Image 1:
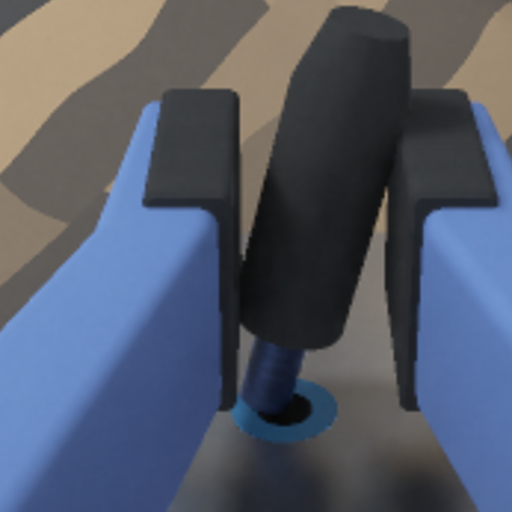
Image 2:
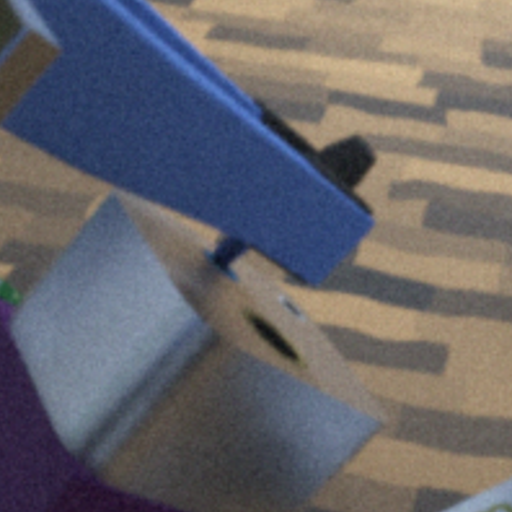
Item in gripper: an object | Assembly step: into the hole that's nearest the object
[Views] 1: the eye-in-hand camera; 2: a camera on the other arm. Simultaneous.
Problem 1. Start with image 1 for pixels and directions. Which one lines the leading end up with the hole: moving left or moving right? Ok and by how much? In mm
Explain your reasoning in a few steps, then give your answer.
Leading end at [263, 403], hole at [284, 409]
Gap along the axis ≈ 0.6 mm
Pushed straight in, it lands at [263, 408]
Its miss has a component of 20.8 px left
Scale that way ≈ 9.51 px/mm
Offset = 20.8 / 9.51 = 2.2 mm
=> Right, 2.2 mm

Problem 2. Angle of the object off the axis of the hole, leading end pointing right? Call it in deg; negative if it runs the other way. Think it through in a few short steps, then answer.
Leading end at [263, 403]
30 mm back along its center line: [333, 152]
If it were straight, that would be at [257, 146]
The difference has a component of 76.8 px right
At about 10.51 px/mm, that's 76.8 / 10.51 = 7.3 mm
Its back end leans asin(7.3 / 30) = 14° that way, so its leading end points left
=> -14

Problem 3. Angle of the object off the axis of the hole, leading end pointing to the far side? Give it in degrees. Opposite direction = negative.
-1
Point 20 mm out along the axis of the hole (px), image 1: [281, 244]
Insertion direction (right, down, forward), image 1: [0.01, 0.88, 0.48]
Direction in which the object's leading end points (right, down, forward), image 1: [-0.23, 0.86, 0.46]
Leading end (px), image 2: [219, 258]
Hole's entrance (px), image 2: [221, 265]
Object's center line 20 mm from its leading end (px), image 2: [285, 208]
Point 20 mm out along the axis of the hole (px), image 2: [278, 201]
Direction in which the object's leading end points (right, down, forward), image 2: [-0.80, 0.55, 0.23]
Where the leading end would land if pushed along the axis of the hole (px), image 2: [217, 260]

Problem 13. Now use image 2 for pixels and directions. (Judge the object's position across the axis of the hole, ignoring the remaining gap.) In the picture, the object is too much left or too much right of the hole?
Too much left

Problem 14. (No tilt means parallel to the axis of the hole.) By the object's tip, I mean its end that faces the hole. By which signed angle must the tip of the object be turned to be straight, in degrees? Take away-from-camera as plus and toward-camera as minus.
-9°

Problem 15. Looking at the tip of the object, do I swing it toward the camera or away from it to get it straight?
Toward
